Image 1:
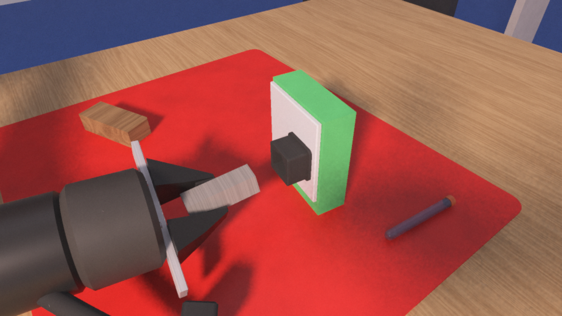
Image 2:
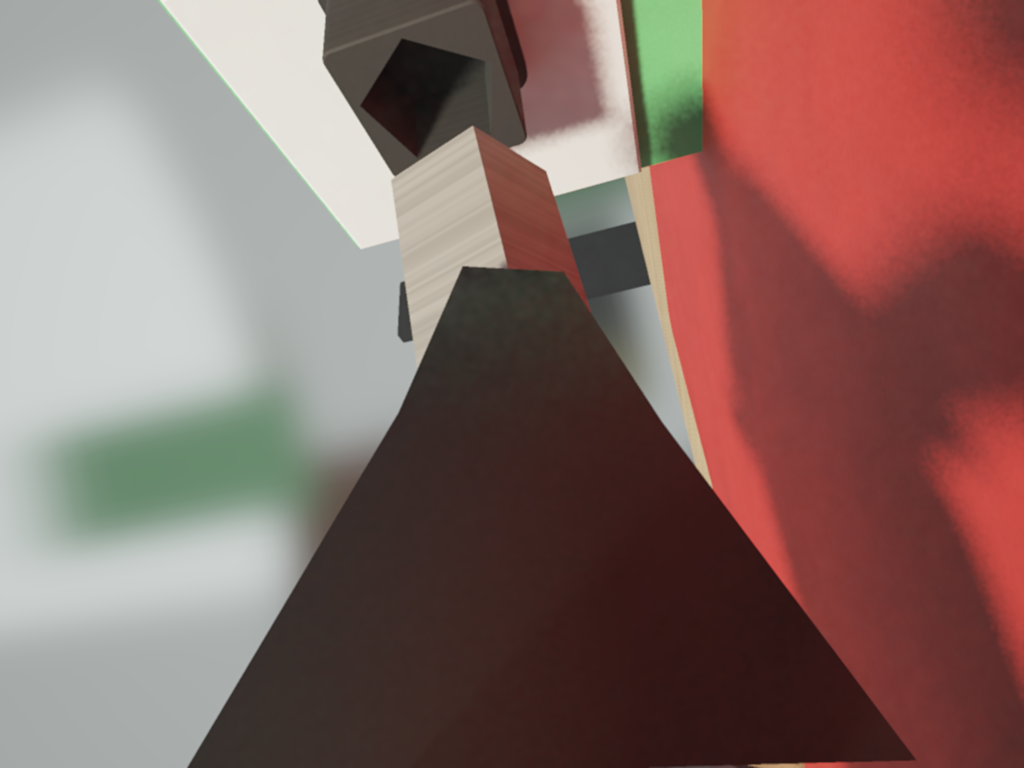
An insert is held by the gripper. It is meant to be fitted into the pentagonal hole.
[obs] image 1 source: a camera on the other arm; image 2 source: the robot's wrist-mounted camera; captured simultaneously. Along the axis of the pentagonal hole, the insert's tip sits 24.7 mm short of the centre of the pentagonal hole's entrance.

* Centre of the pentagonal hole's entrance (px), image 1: (278, 163)
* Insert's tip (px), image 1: (252, 178)
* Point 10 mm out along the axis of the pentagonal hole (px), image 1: (268, 167)
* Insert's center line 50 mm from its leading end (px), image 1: (196, 204)
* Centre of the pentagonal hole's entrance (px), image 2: (432, 103)
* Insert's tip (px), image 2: (469, 194)
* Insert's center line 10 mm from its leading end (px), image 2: (479, 239)
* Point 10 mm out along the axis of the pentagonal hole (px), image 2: (434, 141)
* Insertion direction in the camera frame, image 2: [-0.09, -0.89, 0.45]
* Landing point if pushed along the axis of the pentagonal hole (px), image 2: (461, 94)
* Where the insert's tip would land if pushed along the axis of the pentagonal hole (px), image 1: (278, 168)

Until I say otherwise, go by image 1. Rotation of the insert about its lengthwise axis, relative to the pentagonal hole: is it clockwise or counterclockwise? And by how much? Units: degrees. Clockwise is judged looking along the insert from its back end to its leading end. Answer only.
Clockwise, 22 degrees

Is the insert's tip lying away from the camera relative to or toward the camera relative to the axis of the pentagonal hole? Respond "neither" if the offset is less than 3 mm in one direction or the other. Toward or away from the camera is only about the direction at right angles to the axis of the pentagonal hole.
Away

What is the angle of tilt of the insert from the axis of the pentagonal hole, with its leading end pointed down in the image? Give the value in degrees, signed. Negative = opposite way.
-5

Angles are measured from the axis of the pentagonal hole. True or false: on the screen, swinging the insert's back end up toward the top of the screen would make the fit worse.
False

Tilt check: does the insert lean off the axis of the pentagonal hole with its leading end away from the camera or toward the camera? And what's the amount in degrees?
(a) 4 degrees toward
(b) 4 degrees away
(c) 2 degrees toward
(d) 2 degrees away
a
